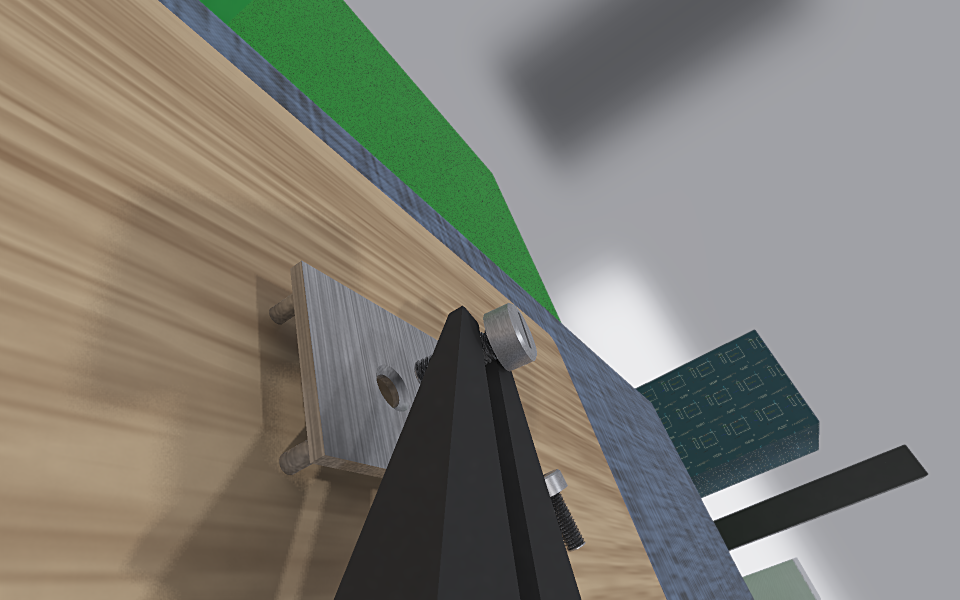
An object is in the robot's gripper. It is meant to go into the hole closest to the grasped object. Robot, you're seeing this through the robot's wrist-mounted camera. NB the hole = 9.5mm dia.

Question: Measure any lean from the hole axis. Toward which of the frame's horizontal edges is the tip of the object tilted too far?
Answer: Toward the top edge

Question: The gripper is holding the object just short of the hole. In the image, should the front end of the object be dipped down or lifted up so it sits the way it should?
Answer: down

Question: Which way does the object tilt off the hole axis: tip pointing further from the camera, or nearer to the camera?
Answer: Nearer
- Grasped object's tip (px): (421,375)
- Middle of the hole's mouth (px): (393,387)
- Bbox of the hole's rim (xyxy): [381, 371, 404, 404]
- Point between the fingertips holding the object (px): (479,333)
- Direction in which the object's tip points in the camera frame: [-0.88, 0.42, 0.24]
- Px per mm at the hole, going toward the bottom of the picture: 3.9
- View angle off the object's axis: 68.0 degrees
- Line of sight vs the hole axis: 61.4 degrees
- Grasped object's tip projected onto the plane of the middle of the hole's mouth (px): (394,391)
